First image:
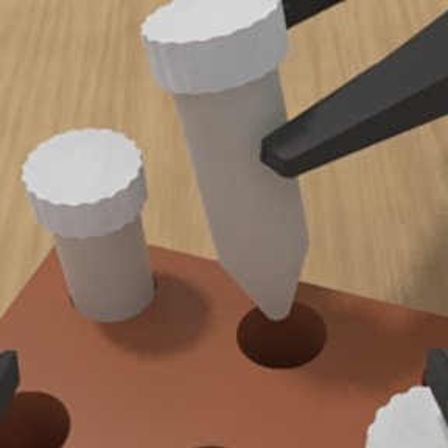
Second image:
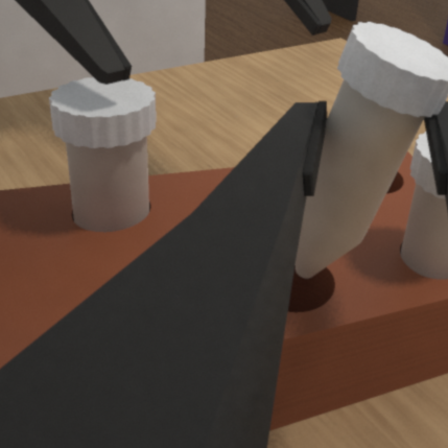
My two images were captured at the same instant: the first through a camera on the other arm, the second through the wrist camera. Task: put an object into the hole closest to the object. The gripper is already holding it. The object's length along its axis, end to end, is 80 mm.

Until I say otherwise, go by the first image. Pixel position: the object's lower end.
(278, 313)
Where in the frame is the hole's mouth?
(281, 333)
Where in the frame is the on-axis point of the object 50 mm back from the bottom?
(239, 144)
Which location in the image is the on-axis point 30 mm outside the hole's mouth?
(279, 254)
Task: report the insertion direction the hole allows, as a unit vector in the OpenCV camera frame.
[0.05, 0.61, 0.79]
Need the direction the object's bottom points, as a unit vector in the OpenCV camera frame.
[0.20, 0.73, 0.65]
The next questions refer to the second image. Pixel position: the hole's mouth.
(296, 282)
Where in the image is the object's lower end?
(304, 271)
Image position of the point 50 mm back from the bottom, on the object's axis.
(363, 144)
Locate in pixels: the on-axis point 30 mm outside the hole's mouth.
(305, 207)
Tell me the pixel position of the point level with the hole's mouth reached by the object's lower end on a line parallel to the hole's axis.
(302, 285)
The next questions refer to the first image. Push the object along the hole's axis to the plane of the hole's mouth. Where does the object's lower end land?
(278, 327)
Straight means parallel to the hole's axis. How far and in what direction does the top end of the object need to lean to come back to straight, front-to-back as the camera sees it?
10° toward the camera
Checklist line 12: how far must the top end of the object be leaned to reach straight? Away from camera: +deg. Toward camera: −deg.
-10°
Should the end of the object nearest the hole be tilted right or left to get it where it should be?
left
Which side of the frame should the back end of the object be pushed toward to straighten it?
Right
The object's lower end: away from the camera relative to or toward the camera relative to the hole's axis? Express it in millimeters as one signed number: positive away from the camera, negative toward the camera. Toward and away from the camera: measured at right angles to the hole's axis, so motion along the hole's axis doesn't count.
2.2
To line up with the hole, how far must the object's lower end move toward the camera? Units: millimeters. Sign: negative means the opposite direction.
2.2
